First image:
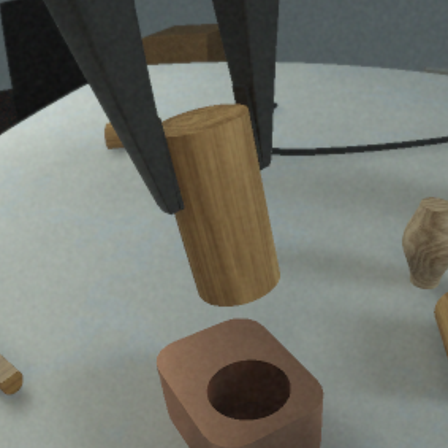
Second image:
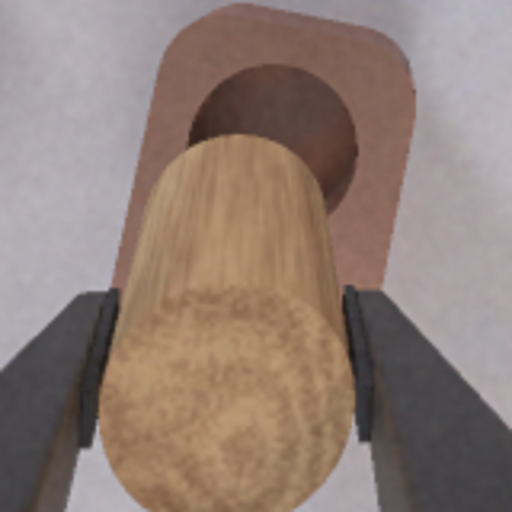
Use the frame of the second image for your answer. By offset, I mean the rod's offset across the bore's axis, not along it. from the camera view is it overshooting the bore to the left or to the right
to the left

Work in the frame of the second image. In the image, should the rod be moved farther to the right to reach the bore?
Yes

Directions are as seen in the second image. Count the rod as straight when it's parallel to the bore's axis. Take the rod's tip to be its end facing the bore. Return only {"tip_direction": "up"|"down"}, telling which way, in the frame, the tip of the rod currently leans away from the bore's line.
{"tip_direction": "up"}

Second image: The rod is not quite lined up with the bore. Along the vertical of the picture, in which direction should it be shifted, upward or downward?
Upward

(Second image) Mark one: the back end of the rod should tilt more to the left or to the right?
left

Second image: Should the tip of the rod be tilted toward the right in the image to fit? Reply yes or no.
yes
